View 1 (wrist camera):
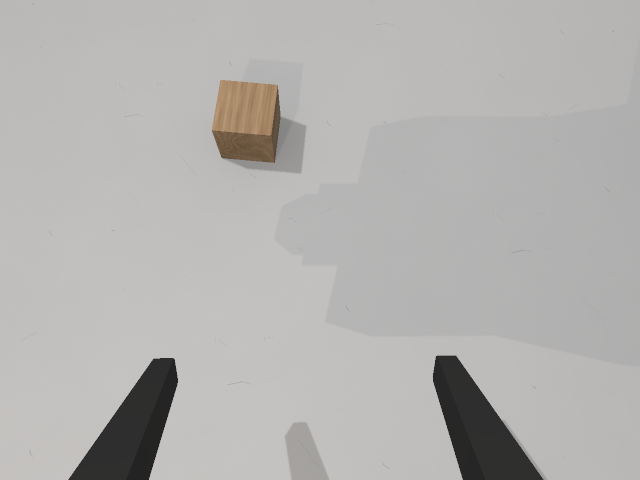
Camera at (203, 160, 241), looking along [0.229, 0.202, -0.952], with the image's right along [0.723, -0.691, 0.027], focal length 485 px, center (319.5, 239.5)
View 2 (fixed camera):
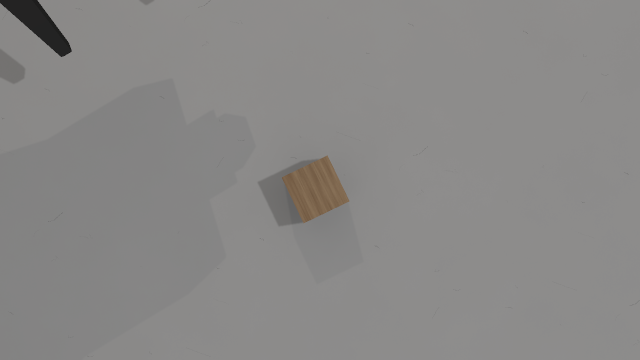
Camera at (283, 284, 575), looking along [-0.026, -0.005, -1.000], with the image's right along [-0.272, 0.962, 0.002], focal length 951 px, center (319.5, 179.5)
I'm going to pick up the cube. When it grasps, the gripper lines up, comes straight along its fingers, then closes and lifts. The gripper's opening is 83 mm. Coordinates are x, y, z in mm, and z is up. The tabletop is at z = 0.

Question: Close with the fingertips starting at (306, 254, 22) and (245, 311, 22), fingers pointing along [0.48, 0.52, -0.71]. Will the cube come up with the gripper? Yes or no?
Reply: Yes

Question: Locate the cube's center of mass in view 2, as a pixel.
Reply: (315, 189)
